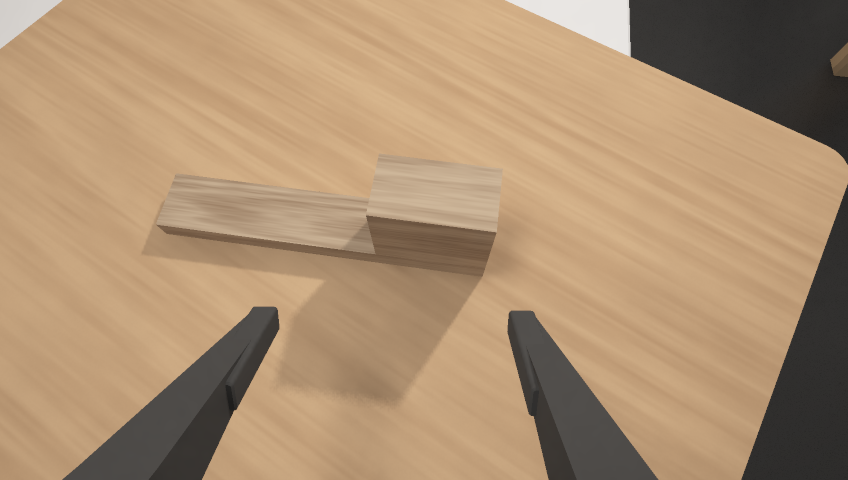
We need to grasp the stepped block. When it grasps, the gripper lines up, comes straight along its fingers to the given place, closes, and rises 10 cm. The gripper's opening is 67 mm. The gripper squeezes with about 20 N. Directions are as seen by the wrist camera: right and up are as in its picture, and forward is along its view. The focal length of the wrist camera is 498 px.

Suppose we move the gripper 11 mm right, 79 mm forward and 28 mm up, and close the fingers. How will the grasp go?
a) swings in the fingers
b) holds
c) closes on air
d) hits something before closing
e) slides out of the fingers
b

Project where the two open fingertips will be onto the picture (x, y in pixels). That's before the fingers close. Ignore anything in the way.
[354, 228] and [502, 230]

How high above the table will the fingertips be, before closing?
18 mm

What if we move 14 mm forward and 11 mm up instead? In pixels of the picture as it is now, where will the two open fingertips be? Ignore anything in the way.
[292, 278] and [500, 281]

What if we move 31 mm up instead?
[279, 211] and [507, 215]
